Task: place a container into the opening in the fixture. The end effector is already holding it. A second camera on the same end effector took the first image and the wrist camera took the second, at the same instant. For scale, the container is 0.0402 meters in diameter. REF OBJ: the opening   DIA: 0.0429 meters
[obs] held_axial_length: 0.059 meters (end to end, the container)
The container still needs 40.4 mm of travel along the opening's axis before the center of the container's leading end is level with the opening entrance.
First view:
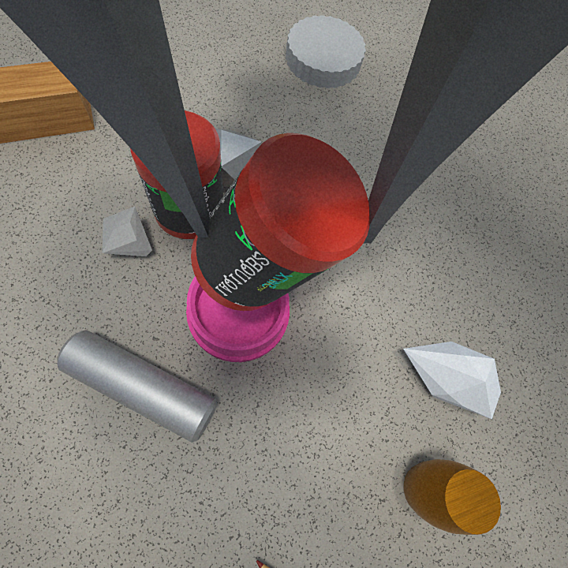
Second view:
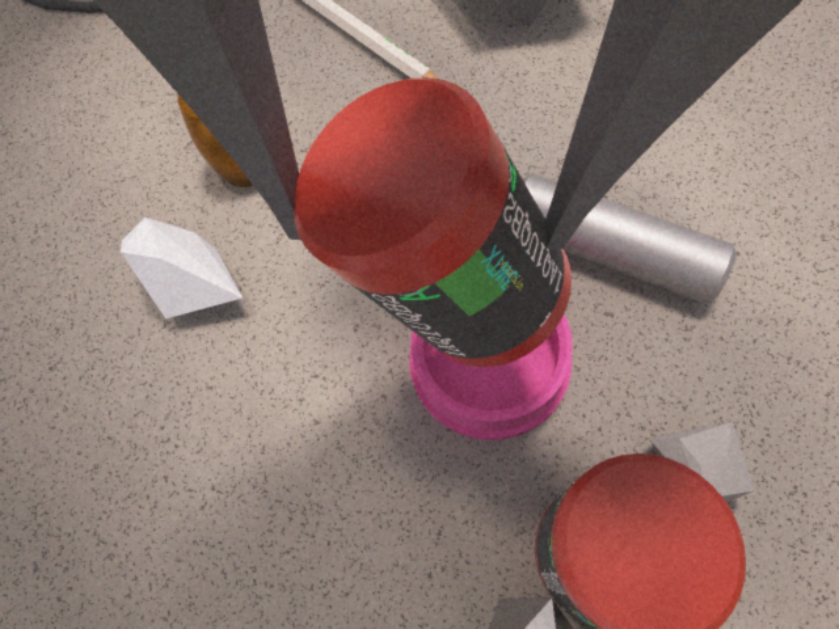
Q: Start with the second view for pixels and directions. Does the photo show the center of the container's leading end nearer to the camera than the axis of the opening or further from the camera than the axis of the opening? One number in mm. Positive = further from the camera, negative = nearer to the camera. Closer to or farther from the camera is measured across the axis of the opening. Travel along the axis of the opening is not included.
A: -1.4
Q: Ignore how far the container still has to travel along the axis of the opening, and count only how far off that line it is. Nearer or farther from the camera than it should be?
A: nearer
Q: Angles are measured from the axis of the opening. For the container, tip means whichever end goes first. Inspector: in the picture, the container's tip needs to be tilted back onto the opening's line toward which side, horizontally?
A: Left
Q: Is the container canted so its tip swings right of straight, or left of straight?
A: Right
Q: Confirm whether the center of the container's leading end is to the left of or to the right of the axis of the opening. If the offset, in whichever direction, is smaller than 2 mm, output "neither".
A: neither
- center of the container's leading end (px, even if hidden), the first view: (238,263)
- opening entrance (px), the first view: (238,300)
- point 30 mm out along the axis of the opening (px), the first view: (238,276)
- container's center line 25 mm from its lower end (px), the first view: (265,239)
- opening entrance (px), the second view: (490,341)
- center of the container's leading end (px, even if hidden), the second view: (494,293)
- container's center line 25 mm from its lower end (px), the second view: (455,249)
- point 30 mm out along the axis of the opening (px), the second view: (493,304)
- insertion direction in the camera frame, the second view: [0.08, 0.38, 0.92]
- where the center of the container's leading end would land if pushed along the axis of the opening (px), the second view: (490,346)
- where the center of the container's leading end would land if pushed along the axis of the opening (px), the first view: (238,297)
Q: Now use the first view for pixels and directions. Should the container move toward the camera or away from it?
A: toward
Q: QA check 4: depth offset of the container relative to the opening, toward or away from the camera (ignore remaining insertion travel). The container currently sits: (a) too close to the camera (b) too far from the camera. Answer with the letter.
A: b
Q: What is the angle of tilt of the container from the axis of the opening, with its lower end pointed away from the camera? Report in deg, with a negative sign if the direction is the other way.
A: 3
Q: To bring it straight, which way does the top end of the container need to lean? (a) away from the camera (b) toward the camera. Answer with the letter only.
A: a
